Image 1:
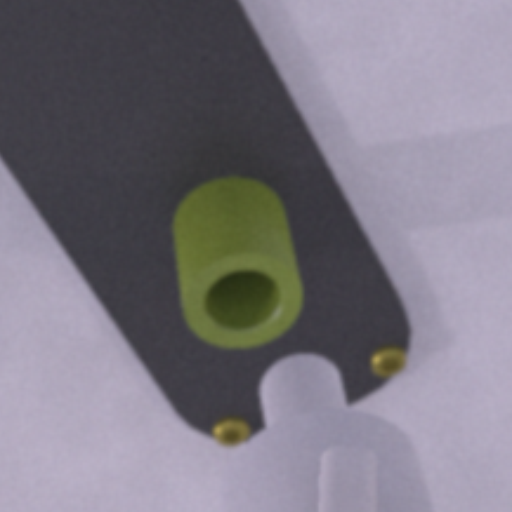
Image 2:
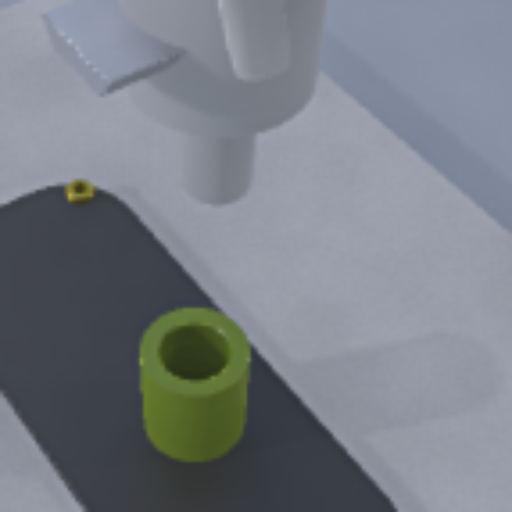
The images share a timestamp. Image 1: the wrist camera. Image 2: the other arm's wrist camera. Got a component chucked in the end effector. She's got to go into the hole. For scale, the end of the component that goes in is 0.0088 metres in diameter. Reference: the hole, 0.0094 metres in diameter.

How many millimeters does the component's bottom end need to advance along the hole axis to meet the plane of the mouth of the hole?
24 mm

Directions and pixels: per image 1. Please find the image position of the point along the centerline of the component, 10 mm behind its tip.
(313, 448)

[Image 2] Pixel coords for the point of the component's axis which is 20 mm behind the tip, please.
(220, 36)

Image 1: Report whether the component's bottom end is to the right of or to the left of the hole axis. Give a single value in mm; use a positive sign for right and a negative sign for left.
+5

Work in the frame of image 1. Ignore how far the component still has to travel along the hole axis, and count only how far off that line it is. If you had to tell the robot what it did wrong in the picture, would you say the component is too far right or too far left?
I'd say it's too far right.

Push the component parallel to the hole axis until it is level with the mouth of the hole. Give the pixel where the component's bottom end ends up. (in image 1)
(272, 254)

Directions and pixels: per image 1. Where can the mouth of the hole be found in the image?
(243, 301)

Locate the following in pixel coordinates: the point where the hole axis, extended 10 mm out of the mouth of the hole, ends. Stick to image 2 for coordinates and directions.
(195, 302)

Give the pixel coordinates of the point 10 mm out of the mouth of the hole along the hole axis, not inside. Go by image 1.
(252, 354)

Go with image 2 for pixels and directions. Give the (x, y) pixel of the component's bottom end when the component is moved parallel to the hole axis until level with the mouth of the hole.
(212, 307)

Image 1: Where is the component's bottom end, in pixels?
(300, 383)

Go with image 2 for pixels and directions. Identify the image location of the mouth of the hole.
(195, 350)

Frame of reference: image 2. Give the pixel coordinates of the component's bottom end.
(216, 180)

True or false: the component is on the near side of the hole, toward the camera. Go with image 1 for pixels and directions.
True

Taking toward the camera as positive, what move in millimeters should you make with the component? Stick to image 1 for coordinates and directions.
-6 mm
